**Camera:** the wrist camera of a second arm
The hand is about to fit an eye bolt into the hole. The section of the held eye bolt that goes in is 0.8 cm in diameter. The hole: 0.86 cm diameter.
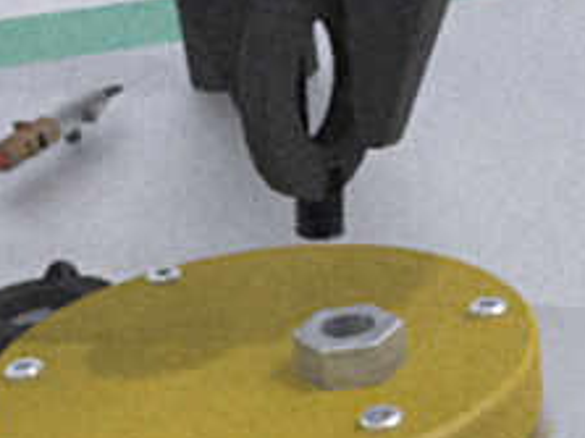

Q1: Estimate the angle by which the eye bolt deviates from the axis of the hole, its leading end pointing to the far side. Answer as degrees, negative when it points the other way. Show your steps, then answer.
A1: Leading end at (320, 233)
30 mm back along its center line: (313, 35)
If it were straight, that would be at (291, 38)
The difference has a component of 1.3 px to the far side
At about 1.55 px/mm, that's 1.3 / 1.55 = 0.8 mm
Its rear end leans asin(0.8 / 30) = 2° that way, so its leading end points to the near side
Answer: -2
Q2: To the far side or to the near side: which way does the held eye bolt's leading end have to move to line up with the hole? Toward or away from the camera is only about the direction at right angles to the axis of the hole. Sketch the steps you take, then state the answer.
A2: Leading end at (320, 233), hole at (347, 325)
Gap along the axis ≈ 9.5 mm
Pushed straight in, it lands at (328, 290)
Its miss has a component of 37.3 px to the far side
Scale that way ≈ 2.57 px/mm
Offset = 37.3 / 2.57 = 14.5 mm
Answer: Near side
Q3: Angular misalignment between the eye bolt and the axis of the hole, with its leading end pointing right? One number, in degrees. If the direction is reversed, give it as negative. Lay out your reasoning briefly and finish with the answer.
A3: Leading end at (320, 233)
30 mm back along its center line: (313, 35)
If it were straight, that would be at (291, 38)
The difference has a component of 21.9 px right
At about 6.94 px/mm, that's 21.9 / 6.94 = 3.2 mm
Its rear end leans asin(3.2 / 30) = 6° that way, so its leading end points left
Answer: -6
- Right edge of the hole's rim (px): (375, 321)
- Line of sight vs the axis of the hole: 66°
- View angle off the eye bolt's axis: 72°
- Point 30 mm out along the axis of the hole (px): (319, 129)
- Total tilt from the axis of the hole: 6°
